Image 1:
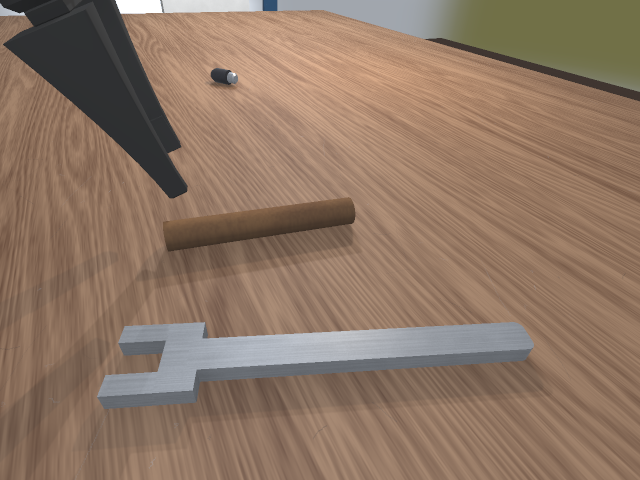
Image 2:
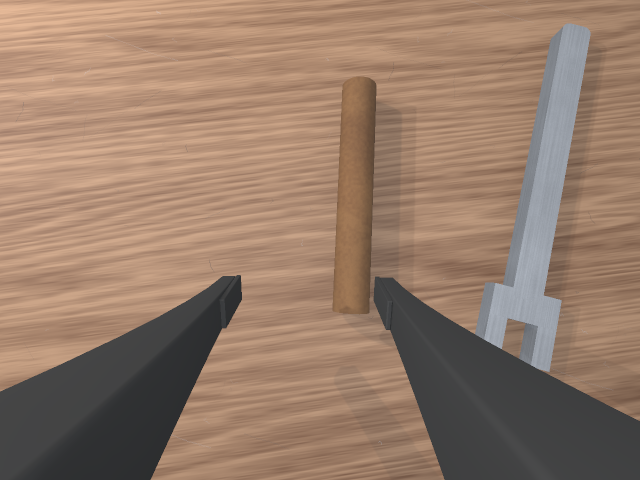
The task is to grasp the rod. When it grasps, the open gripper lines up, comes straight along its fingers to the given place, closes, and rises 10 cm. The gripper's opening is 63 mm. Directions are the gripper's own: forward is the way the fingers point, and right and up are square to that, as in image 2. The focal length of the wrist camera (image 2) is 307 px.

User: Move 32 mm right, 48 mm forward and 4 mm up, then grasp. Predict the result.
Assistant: It's held firmly, and lifts cleanly.
